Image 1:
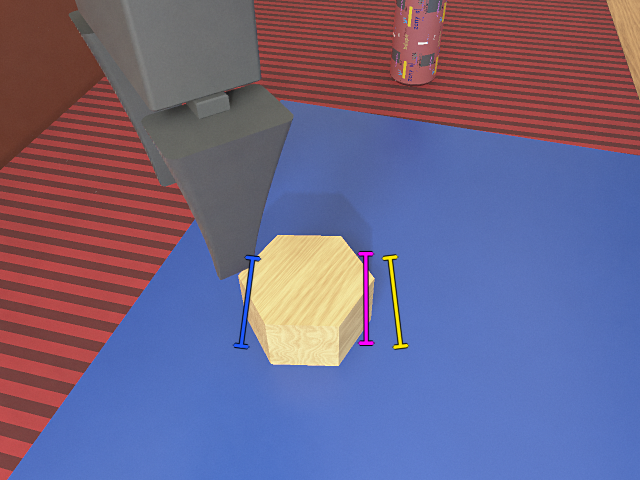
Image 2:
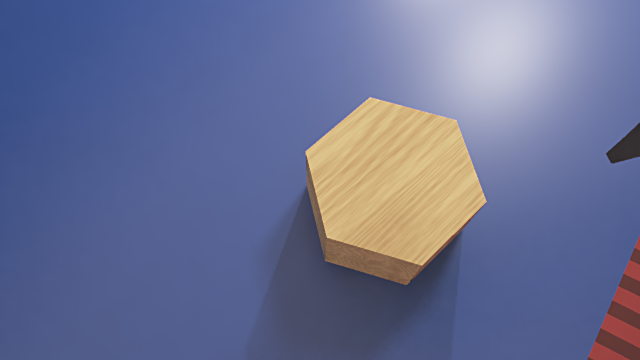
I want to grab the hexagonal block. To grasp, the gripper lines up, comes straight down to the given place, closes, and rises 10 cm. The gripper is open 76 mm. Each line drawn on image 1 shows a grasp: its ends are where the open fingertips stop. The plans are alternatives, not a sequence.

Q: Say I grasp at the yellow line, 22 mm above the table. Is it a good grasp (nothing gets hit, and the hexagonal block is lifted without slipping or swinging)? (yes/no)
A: no

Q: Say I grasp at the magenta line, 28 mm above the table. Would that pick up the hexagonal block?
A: No.
